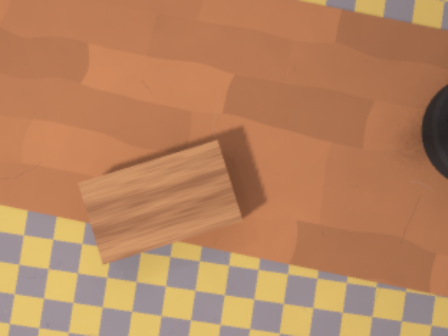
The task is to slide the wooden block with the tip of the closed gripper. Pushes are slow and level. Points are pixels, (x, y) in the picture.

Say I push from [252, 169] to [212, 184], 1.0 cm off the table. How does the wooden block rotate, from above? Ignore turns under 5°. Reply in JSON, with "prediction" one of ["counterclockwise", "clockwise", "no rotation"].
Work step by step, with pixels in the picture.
In the picture, it goes mostly left.
The center of mass is at [162, 203].
The push's line passes through the center of mass.
Pushing left, through the center of mass, slides it with almost no turn.
Answer: {"prediction": "no rotation"}
